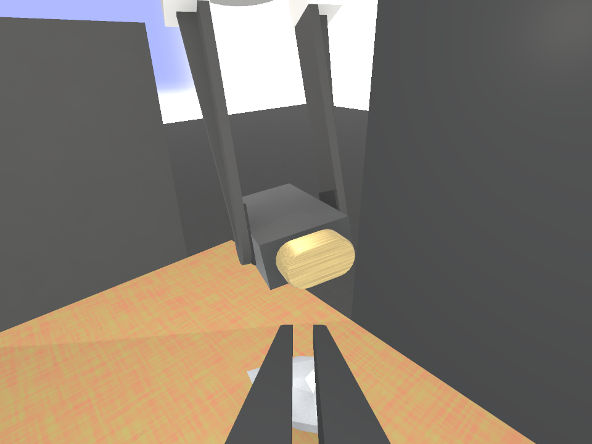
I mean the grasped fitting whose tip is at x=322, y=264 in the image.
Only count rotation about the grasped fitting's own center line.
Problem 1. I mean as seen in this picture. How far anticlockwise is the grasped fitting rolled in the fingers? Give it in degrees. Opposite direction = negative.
7.7
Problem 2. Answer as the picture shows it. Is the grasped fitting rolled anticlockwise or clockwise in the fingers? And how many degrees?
7.7° anticlockwise
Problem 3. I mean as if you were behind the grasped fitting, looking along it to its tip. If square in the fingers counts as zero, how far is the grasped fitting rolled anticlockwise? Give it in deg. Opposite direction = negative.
-7.7
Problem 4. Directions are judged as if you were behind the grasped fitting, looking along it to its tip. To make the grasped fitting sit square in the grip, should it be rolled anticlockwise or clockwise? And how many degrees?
7.7° anticlockwise
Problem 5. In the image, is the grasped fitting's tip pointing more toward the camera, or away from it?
toward
